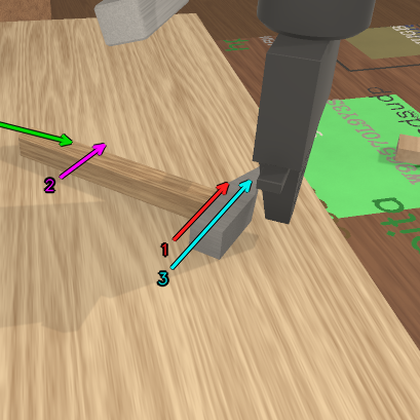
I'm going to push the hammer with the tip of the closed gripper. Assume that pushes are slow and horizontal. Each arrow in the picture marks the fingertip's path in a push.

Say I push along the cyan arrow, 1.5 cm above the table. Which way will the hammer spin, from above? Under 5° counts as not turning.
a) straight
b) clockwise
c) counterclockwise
c
